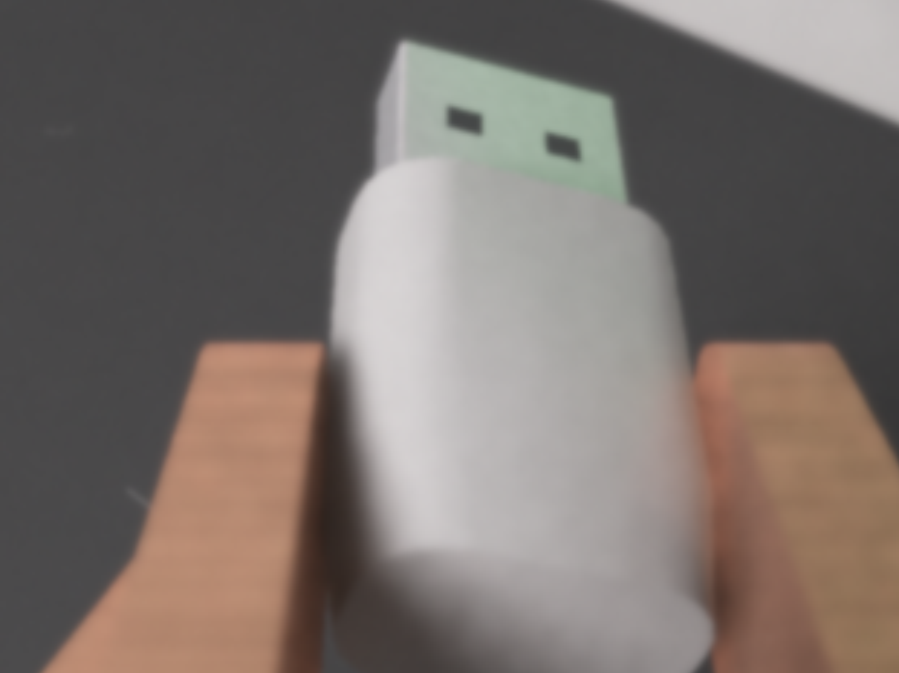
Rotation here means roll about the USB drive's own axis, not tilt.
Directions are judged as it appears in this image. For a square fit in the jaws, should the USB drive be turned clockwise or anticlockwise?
anticlockwise
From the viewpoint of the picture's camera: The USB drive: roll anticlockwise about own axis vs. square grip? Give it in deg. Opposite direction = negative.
-18.5
